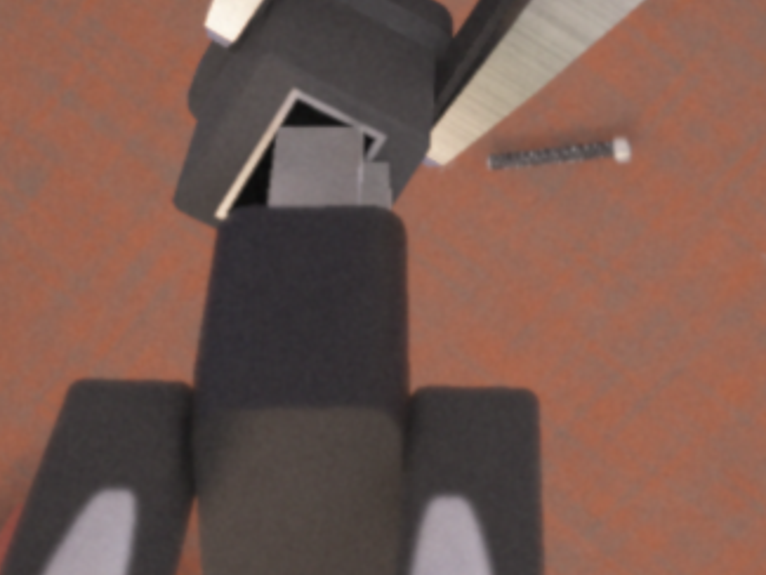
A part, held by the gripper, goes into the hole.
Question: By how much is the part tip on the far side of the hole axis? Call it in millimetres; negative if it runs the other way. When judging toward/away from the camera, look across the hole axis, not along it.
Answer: 0.6
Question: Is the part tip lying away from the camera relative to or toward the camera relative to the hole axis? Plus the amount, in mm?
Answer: Away, 0.6 mm
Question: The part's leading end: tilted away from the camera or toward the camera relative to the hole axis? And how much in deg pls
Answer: Toward, 1°
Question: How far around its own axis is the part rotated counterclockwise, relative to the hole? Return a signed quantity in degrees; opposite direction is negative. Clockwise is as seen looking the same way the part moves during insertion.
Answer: 30
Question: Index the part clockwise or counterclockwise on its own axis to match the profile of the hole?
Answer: Clockwise
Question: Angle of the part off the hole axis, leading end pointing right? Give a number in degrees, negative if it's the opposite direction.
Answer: -3
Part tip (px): [321, 188]
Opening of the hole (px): [300, 175]
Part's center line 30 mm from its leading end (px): [304, 433]
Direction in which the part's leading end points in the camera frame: [-0.04, -0.41, 0.91]
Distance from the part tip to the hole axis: 1.9 mm
